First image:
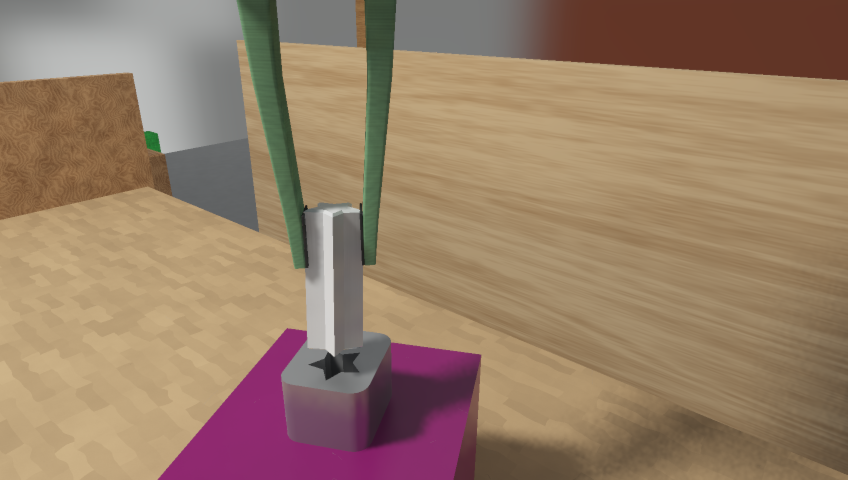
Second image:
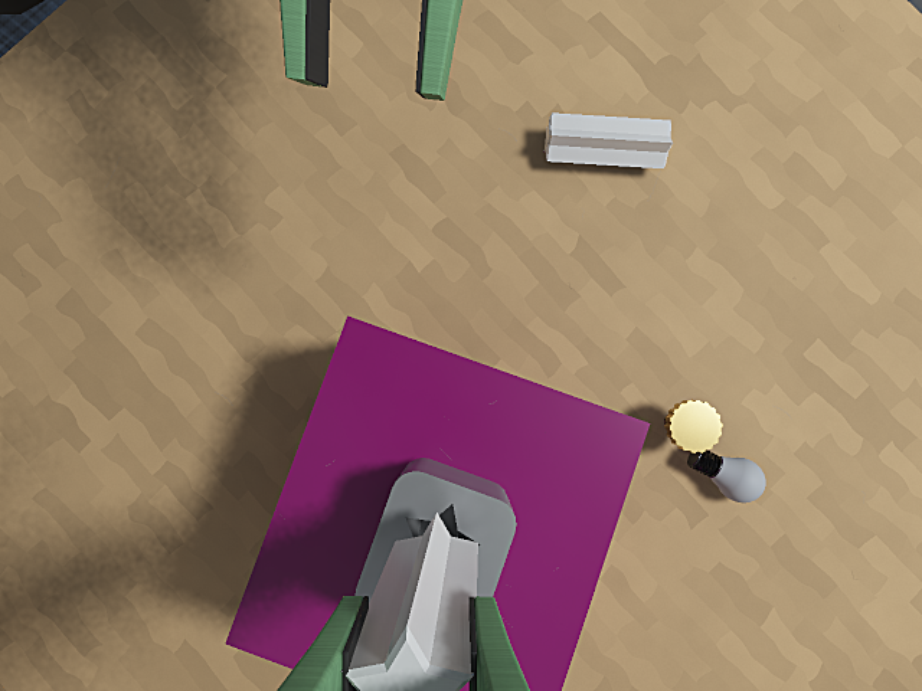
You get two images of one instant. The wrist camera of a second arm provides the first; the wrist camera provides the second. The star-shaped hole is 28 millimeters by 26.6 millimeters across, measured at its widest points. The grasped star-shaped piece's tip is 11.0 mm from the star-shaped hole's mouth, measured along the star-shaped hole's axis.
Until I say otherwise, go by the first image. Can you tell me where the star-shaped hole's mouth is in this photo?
(336, 363)
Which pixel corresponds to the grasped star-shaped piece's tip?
(335, 345)
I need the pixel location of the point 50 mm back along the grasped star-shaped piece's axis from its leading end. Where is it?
(334, 251)
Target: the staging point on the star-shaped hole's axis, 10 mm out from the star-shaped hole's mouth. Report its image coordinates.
(335, 346)
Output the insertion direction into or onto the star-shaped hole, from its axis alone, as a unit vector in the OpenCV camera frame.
[-0.01, 0.92, 0.39]
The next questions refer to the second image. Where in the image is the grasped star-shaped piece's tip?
(436, 553)
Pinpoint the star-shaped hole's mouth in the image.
(438, 543)
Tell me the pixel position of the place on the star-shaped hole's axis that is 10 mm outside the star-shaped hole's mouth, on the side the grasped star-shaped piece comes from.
(437, 552)
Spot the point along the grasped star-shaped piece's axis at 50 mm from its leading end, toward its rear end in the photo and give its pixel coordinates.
(419, 638)
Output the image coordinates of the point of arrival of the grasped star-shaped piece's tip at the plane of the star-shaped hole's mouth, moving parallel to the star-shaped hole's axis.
(438, 544)
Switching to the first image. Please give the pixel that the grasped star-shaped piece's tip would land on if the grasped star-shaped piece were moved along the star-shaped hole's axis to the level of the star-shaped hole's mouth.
(336, 363)
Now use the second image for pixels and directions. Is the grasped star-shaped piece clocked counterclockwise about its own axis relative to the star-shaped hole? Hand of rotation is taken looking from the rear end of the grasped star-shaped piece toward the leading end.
Yes
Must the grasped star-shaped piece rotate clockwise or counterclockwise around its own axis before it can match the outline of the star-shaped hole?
Clockwise
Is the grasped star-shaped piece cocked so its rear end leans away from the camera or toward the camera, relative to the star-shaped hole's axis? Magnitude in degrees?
Away, 6 degrees
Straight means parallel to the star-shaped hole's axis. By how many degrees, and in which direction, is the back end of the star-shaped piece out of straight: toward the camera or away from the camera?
6°, away from the camera
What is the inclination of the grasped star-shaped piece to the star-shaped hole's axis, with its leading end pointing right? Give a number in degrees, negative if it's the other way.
1
